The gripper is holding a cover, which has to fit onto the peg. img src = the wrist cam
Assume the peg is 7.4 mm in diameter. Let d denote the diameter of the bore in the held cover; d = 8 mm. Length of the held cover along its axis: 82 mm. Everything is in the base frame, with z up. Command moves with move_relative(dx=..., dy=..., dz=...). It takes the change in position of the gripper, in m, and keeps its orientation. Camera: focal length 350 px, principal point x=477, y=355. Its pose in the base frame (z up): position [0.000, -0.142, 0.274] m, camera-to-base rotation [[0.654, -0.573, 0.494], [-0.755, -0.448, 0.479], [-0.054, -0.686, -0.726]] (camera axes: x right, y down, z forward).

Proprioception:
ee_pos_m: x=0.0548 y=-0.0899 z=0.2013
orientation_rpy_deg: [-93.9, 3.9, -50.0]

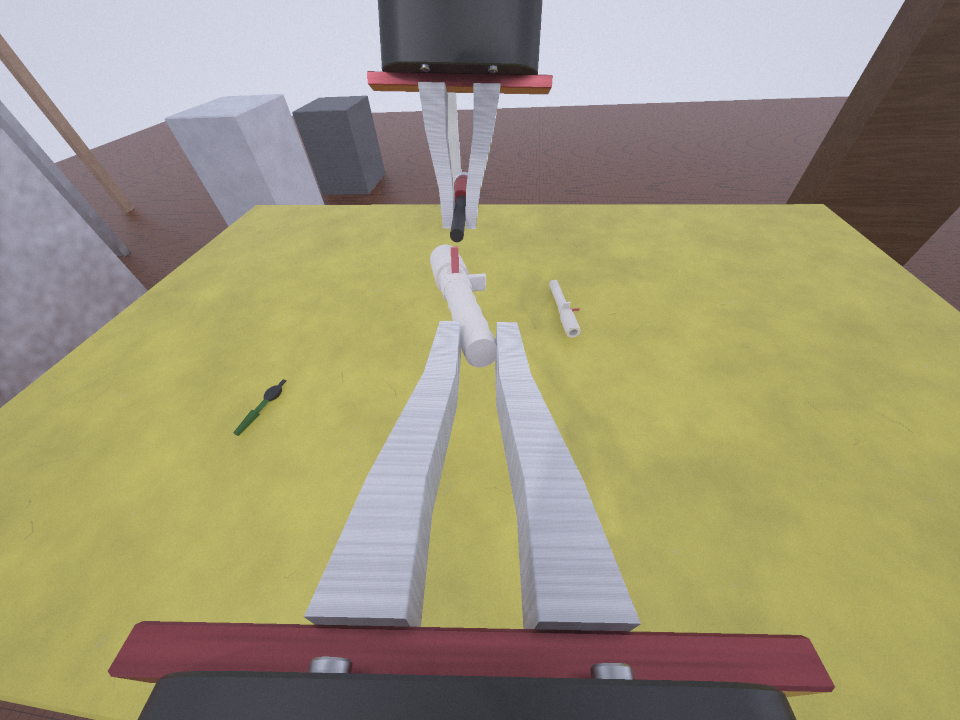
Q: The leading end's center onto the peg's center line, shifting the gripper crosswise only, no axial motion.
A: move_relative(dx=0.0024, dy=-0.0029, dz=-0.0006)
